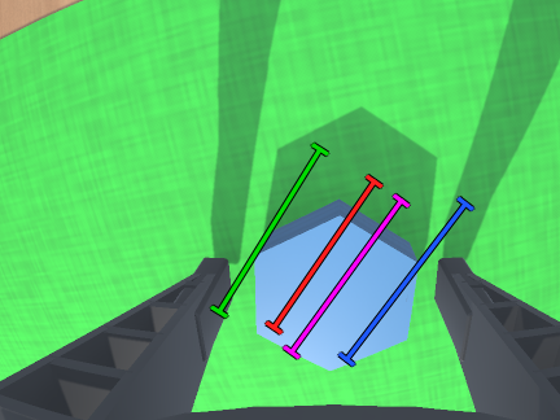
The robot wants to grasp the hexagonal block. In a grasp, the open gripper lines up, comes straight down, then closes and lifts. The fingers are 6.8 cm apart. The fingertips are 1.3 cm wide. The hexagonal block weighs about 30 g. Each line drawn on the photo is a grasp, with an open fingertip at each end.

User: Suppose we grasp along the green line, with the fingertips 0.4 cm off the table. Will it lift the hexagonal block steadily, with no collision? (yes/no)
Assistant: no
